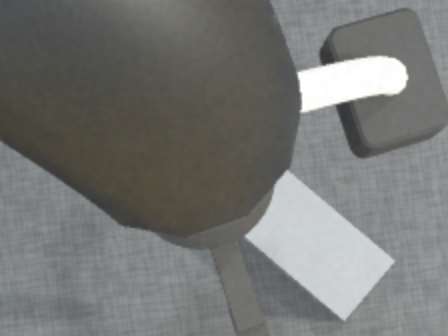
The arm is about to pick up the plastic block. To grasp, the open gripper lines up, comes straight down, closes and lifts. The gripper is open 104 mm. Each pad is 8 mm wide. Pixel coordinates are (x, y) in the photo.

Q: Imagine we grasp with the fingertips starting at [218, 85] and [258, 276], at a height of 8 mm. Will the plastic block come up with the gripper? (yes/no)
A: no
